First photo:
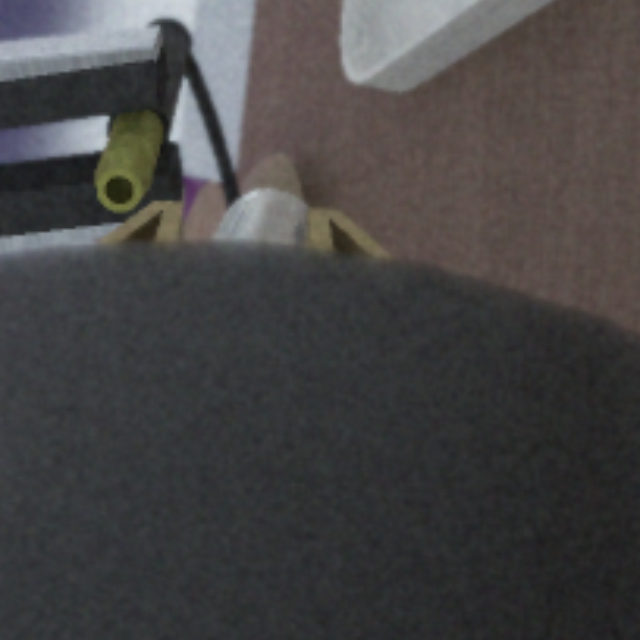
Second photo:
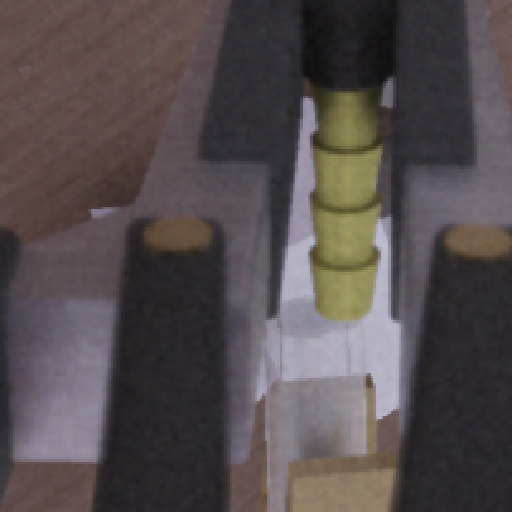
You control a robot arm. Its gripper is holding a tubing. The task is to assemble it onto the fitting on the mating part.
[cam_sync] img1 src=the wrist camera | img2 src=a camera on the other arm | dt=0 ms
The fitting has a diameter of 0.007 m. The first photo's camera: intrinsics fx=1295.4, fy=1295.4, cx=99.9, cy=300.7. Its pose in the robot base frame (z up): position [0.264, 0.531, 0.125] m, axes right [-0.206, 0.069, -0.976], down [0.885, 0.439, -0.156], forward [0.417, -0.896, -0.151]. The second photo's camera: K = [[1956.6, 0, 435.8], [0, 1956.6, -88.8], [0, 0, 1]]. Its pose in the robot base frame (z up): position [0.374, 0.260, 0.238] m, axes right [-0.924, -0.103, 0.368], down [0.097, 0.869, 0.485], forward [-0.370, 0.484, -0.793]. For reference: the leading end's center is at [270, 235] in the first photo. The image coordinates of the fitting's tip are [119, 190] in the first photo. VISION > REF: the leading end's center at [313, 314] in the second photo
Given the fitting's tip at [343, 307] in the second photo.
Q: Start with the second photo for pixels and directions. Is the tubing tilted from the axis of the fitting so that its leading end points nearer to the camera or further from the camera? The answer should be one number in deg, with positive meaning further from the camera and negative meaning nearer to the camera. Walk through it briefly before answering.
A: Leading end at [313, 314]
10 mm back along its center line: [315, 401]
If it were straight, that would be at [312, 395]
The difference has a component of 6.8 px nearer to the camera
At about 5.16 px/mm, that's 6.8 / 5.16 = 1.3 mm
Its back end leans asin(1.3 / 10) = 7° that way, so its leading end points further from the camera
Final answer: 7
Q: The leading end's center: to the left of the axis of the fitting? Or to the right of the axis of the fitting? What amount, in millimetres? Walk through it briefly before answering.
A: Leading end at [313, 314], fitting at [343, 307]
Gap along the axis ≈ 11.3 mm
Pushed straight on, it lands at [314, 221]
Its miss has a component of 30.1 px to the left
Scale that way ≈ 9.86 px/mm
Offset = 30.1 / 9.86 = 3.1 mm
Final answer: left, 3.1 mm
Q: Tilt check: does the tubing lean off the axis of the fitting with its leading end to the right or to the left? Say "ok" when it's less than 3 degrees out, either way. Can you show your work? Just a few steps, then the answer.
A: Leading end at [313, 314]
10 mm back along its center line: [315, 401]
If it were straight, that would be at [312, 395]
The difference has a component of 3.1 px to the right
At about 9.19 px/mm, that's 3.1 / 9.19 = 0.3 mm
Its back end leans asin(0.3 / 10) = 2° that way, so its leading end points to the left
Final answer: ok
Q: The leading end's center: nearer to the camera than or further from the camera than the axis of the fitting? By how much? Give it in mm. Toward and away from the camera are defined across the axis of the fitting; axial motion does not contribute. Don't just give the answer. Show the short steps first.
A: The second photo: leading end at [313, 314], fitting at [343, 307]
The first photo: leading end at [270, 235], fitting at [119, 190]
Let g be the gap along the axis, d the offset away from the second photo's camera, and s the offset to the right in the second photo
s ≈ -3.0 mm
In the second photo it looks 0.8 mm out along the axis: 0.86 g - 0.51 d = 0.8
In the first photo it looks 17.3 mm across the axis (right is positive): 0.91 d - 0.41 s = 17.3
Solving: g = 11.4 mm, d = 17.7 mm
Final answer: further, 17.7 mm
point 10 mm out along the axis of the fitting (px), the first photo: [110, 219]
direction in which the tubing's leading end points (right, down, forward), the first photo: [0.25, -0.38, 0.89]
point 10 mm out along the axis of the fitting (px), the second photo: [341, 396]
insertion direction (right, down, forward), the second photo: [0.03, -0.94, -0.33]
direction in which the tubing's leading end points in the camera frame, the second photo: [-0.01, -0.98, -0.20]
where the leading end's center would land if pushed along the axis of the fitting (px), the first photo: [270, 201]
